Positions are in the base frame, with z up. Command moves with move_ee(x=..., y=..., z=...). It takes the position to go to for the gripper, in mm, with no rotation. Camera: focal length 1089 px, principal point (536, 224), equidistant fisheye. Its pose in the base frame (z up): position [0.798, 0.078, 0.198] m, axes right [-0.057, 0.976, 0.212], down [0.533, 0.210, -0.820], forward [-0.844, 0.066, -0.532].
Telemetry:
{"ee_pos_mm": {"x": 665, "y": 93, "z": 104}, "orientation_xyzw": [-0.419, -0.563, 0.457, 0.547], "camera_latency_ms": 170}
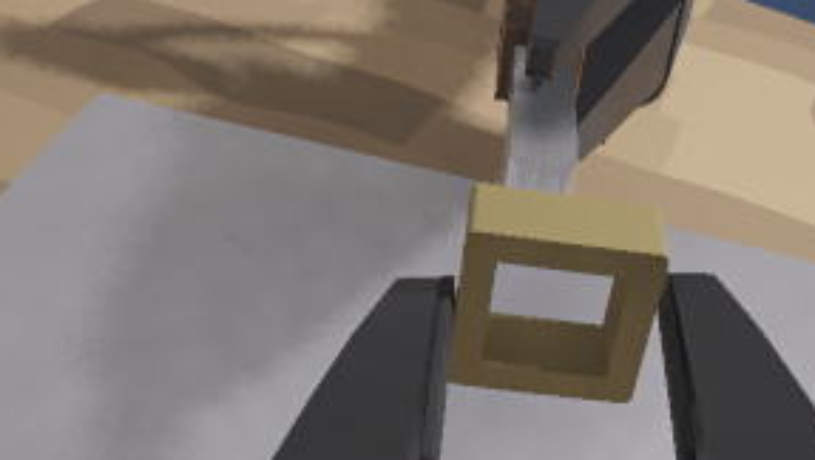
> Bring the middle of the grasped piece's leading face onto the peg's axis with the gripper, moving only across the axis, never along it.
move_ee(x=665, y=91, z=101)
